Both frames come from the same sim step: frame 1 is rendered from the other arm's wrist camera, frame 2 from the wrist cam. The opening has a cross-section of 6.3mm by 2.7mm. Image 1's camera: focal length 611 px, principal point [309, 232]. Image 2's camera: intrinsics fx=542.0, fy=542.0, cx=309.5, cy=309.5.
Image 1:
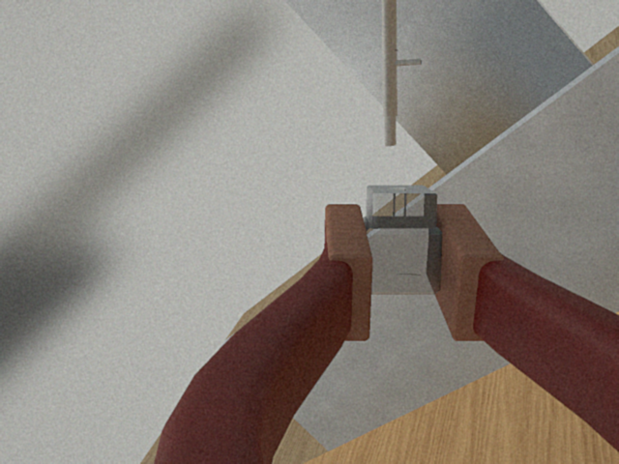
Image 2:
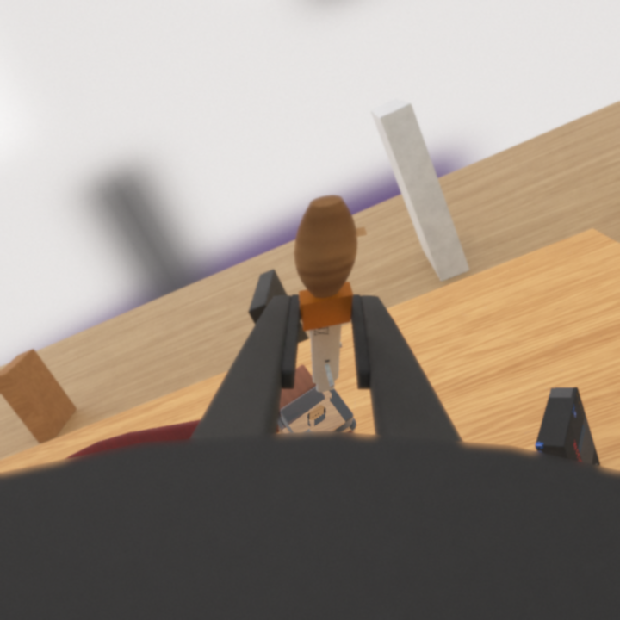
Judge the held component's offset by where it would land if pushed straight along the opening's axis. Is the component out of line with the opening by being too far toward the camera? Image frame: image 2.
No

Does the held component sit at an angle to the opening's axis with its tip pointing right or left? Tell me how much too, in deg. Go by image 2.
1.0° right

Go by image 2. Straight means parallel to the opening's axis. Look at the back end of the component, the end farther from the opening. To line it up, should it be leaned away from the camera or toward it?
Toward it

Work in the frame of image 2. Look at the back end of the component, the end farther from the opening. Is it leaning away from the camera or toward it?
Away

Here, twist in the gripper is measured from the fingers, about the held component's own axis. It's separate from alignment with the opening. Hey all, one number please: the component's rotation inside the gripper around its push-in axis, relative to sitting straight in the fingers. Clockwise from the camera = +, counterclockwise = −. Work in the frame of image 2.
-13.1°

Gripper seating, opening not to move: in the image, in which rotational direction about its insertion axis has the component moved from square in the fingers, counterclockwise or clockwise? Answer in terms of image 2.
Counterclockwise

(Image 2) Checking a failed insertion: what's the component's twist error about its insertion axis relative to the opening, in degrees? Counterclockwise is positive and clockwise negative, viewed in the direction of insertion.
-22.1°

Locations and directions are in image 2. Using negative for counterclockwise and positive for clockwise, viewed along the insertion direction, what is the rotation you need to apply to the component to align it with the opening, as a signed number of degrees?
-22.1°
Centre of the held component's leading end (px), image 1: [390, 145]
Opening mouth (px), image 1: [400, 188]
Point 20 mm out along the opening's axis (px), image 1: [402, 105]
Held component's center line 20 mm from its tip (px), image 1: [389, 62]
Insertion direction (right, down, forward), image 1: [0.00, 0.98, 0.19]
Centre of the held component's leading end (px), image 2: [325, 388]
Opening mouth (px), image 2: [316, 412]
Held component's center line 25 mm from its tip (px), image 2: [325, 351]
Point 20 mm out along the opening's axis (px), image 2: [316, 390]
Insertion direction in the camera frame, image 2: [0.01, 0.48, 0.88]
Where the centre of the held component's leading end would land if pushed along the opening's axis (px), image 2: [325, 399]
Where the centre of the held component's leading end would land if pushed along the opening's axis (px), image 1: [389, 186]

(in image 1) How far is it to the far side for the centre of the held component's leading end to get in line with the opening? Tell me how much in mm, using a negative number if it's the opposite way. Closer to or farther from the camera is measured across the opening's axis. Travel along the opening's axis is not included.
-4.2

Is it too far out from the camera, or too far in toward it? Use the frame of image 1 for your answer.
Too far out from the camera, 4.2 mm.
